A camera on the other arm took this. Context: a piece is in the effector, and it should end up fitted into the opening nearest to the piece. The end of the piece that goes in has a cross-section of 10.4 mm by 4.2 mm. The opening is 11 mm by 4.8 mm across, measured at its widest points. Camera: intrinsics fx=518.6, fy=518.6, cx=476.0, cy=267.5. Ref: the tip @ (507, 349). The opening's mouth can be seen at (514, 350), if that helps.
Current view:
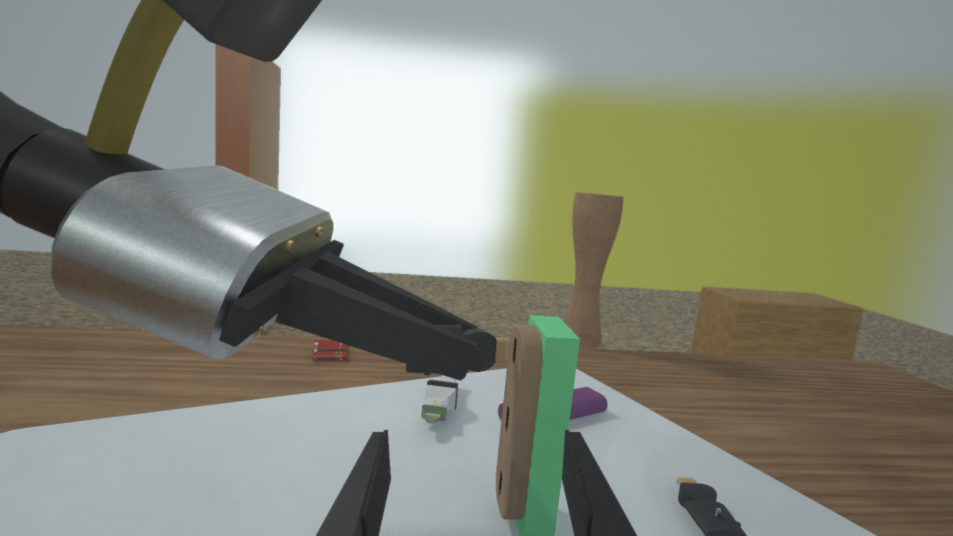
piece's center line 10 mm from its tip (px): (485, 349)
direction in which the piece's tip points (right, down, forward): [0.95, 0.06, 0.31]
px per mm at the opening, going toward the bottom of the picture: 2.3
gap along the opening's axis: 3.3 mm
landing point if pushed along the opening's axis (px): (514, 350)
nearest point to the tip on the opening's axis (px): (507, 350)
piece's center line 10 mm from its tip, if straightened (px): (484, 348)

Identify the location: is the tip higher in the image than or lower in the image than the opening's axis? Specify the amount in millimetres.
higher, 0.2 mm

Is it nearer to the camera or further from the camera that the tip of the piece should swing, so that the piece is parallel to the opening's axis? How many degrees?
nearer, 11°

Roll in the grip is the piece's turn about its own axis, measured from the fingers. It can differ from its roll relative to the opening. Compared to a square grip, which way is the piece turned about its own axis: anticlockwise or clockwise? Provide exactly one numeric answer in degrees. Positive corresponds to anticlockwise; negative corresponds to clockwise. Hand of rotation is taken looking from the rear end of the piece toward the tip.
12

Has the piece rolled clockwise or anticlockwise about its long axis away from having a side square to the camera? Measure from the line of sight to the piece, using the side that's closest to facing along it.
clockwise

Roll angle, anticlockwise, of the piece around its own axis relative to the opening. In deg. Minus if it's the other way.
8

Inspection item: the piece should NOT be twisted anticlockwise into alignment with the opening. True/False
True
